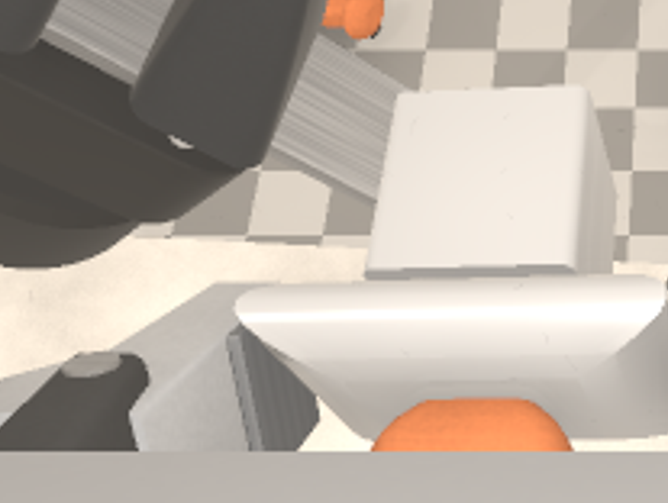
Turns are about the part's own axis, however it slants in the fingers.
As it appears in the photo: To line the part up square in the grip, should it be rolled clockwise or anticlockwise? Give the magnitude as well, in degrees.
Clockwise, 4 degrees
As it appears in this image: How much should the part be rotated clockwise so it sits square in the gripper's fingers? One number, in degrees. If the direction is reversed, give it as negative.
4
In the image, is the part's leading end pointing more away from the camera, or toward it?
Away
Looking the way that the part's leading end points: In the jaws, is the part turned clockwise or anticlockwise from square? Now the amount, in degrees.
Anticlockwise, 4 degrees
